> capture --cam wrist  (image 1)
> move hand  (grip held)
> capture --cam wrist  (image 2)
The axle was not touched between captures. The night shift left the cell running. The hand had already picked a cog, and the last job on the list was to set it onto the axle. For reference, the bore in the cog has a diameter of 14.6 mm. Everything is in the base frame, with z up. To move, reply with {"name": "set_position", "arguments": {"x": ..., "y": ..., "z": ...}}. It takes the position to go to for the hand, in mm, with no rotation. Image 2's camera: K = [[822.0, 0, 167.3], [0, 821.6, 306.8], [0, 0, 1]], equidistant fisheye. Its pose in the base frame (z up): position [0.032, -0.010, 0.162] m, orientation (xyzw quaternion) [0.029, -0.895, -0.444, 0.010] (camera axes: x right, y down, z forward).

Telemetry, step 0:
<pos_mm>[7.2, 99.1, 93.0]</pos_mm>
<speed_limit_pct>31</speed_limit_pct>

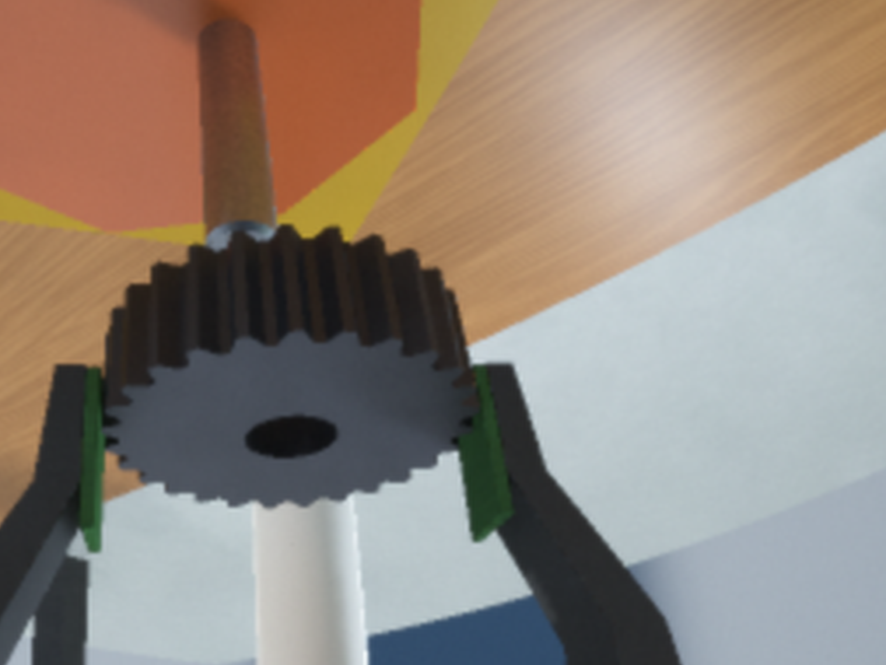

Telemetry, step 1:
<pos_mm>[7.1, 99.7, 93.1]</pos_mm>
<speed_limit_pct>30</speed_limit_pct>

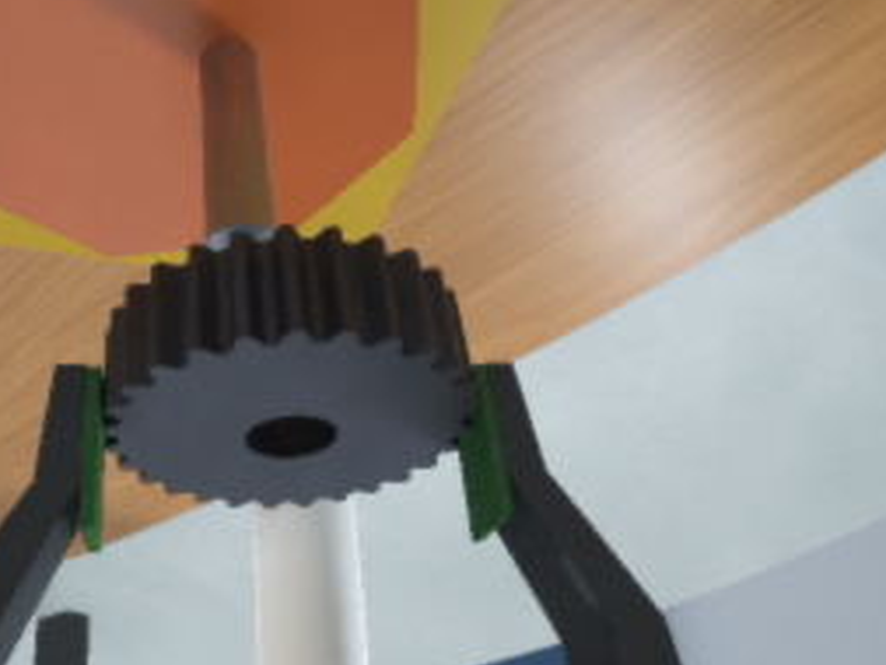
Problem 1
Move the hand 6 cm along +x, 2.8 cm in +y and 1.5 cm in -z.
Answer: {"name": "set_position", "arguments": {"x": 67.1, "y": 127.7, "z": 78.1}}
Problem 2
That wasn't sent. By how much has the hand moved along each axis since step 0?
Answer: [-0.1, 0.6, 0.1]
